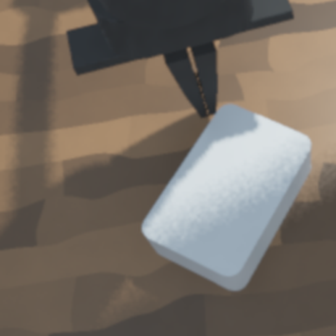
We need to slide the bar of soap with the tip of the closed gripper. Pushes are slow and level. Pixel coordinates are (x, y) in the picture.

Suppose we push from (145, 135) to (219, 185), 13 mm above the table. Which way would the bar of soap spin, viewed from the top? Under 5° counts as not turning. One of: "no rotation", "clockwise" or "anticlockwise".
no rotation
